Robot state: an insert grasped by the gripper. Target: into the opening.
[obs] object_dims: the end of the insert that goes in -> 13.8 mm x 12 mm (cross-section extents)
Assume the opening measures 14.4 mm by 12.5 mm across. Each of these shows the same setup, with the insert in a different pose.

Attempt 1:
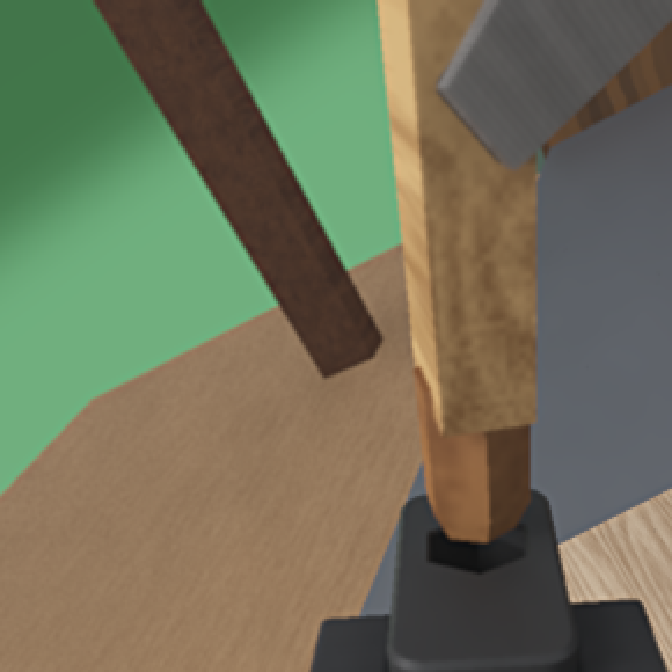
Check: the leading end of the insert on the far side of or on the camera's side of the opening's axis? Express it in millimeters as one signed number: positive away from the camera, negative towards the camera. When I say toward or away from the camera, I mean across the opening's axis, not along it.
1.8
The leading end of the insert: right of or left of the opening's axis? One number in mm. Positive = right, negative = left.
0.3
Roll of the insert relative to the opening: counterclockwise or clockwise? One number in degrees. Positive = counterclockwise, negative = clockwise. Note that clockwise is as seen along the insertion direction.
11

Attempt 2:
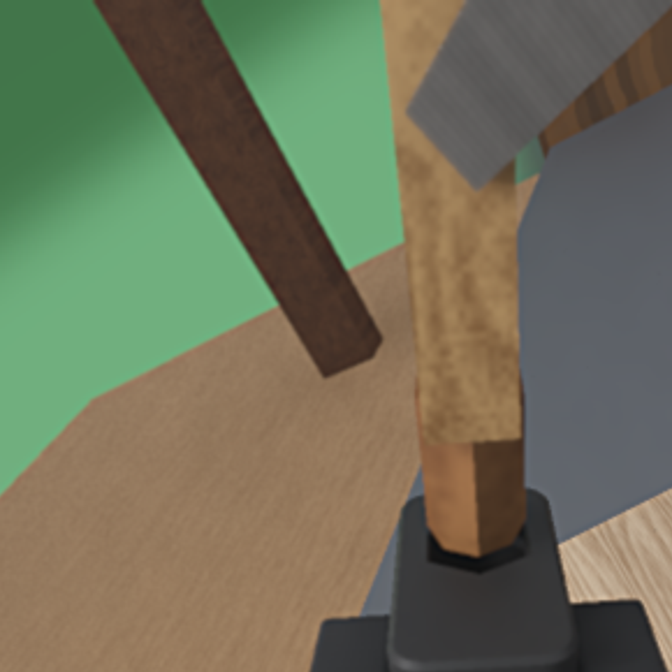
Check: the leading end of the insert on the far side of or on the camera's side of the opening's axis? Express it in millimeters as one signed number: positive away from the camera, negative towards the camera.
0.0
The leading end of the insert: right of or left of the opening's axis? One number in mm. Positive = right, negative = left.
0.0
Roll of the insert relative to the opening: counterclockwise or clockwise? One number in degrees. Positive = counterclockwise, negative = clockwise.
0
